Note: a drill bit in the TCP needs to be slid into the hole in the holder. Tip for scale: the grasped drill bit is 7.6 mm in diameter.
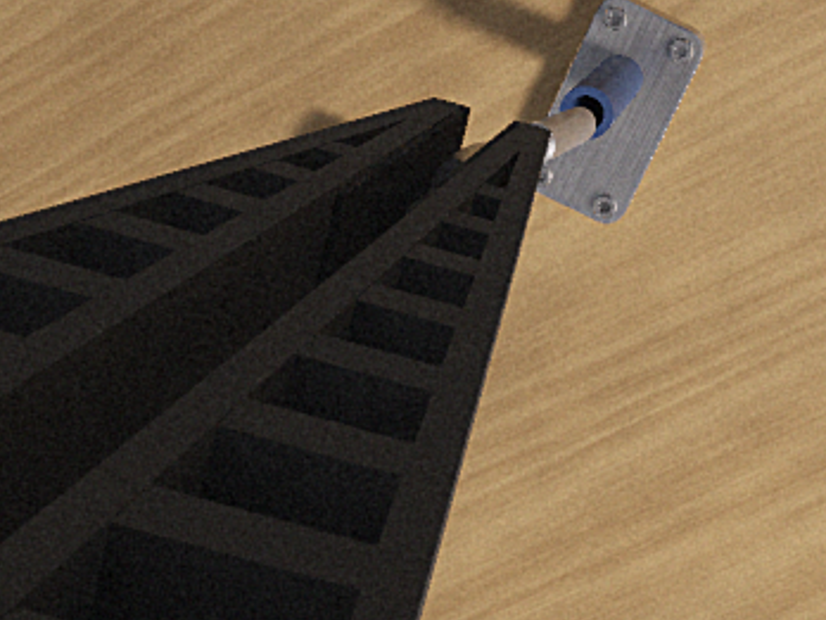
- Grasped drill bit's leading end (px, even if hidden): (579, 124)
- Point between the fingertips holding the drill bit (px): (479, 168)
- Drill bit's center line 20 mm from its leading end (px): (554, 135)
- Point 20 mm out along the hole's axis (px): (563, 137)
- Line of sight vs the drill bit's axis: 15°
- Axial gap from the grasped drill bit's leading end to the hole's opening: 9.1 mm
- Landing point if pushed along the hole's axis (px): (589, 113)
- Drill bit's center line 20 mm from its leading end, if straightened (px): (554, 151)

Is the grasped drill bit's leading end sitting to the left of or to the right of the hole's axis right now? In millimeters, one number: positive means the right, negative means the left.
0.6

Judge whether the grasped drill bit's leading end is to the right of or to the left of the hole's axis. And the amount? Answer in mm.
Right, 0.6 mm

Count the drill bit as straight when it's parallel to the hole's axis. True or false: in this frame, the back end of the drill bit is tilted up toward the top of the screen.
True

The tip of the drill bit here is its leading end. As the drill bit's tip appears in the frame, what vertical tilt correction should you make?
Tip tilted up
